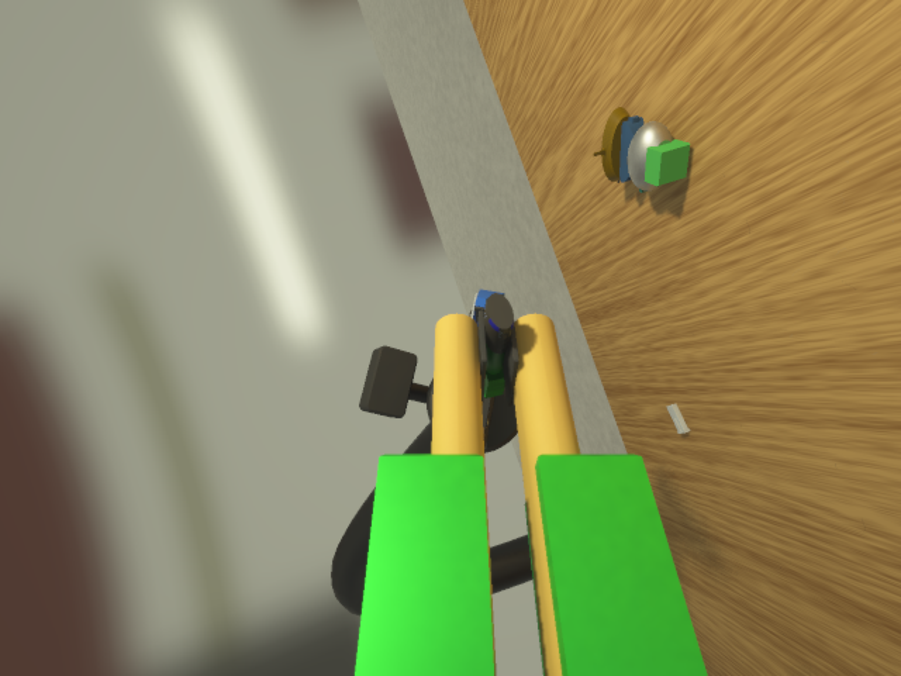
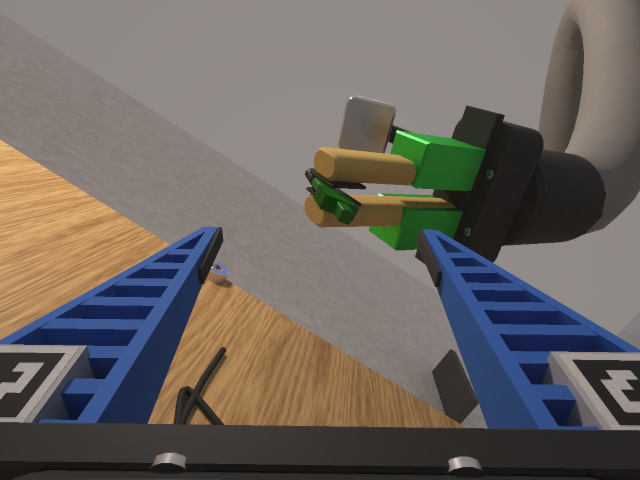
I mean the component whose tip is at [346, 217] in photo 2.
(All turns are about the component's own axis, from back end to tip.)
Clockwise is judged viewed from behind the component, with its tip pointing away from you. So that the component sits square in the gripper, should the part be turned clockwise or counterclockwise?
Clockwise
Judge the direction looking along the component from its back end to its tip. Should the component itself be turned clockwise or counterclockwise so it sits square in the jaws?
Clockwise
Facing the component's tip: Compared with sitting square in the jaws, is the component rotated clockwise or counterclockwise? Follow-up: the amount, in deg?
Clockwise, 14.1°
